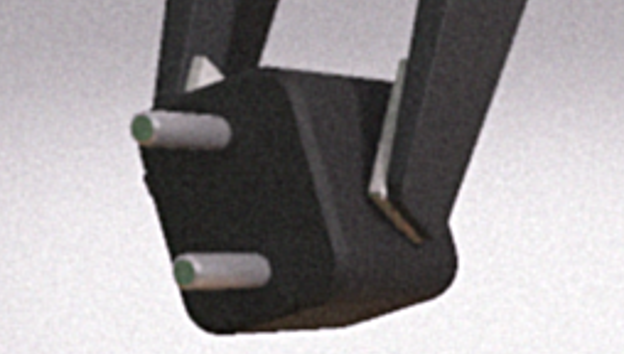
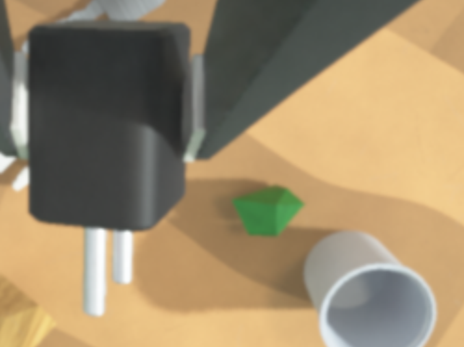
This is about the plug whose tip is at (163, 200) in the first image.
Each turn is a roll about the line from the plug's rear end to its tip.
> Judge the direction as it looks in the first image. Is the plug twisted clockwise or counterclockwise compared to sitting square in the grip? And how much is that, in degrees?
Counterclockwise, 18 degrees
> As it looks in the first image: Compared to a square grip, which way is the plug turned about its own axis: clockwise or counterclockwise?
Counterclockwise
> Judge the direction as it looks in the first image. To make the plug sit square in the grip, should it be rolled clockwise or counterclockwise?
Clockwise
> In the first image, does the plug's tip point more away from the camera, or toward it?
Toward
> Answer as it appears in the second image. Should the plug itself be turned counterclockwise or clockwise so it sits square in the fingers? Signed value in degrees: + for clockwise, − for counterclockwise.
-18
